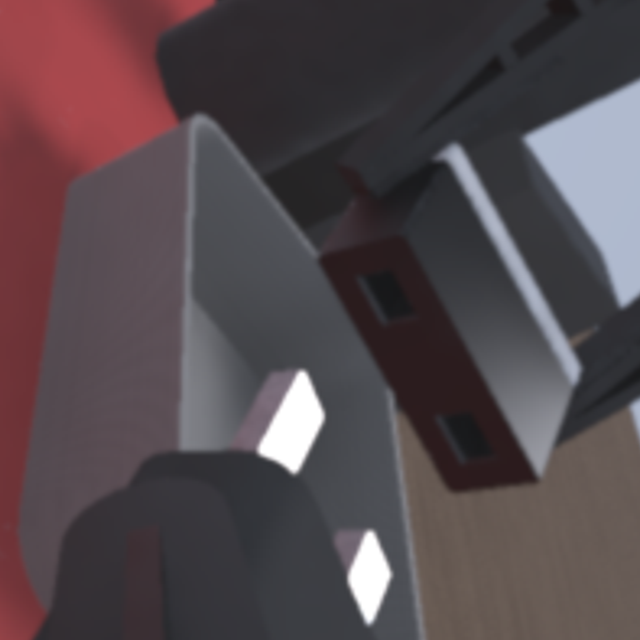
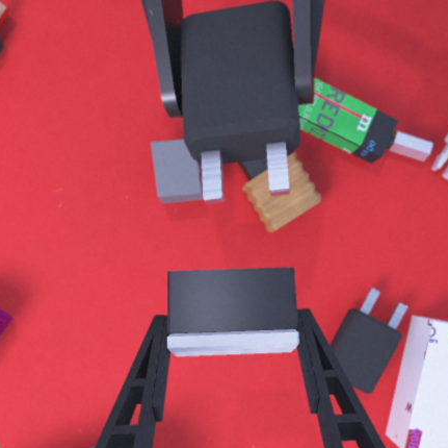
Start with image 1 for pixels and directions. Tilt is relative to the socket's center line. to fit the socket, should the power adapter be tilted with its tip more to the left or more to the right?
right
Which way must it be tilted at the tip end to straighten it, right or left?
right
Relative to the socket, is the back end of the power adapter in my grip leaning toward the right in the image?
Yes
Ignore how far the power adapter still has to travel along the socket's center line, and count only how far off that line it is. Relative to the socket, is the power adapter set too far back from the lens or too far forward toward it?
Too far forward toward the lens, 4 mm.
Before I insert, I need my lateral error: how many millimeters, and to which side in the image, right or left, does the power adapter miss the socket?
4 mm, left
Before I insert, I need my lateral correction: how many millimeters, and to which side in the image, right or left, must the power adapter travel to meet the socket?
4 mm, right
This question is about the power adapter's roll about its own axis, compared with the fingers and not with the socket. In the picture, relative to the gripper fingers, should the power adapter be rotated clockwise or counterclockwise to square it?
It should be rotated clockwise.
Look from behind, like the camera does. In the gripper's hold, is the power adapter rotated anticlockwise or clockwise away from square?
It's rotated anticlockwise by 6 degrees.
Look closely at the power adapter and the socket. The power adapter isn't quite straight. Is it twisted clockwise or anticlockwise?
clockwise
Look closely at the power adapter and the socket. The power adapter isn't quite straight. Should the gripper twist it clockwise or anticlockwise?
anticlockwise
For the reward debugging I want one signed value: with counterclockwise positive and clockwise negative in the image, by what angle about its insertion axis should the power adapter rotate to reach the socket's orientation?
9°
